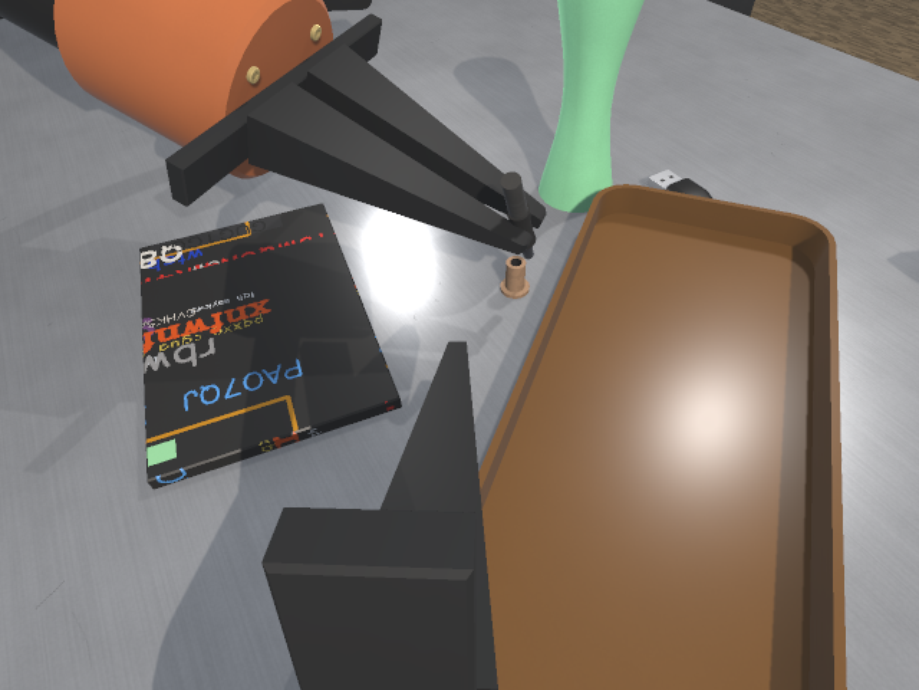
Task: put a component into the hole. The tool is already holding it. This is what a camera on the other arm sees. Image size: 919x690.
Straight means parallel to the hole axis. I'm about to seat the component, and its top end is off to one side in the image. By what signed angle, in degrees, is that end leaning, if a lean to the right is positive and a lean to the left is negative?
-8.5°
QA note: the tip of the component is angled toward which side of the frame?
Right
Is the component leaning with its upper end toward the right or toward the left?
Its upper end is leaning toward the left.
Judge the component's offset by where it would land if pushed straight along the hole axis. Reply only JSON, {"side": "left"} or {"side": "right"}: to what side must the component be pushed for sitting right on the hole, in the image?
{"side": "left"}
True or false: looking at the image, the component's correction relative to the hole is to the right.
False
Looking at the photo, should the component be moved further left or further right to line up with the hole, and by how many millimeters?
Further left, 4.6 mm
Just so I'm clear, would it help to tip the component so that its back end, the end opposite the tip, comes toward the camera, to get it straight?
No
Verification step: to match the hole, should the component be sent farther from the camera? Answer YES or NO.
YES
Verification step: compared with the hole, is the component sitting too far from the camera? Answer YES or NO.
NO
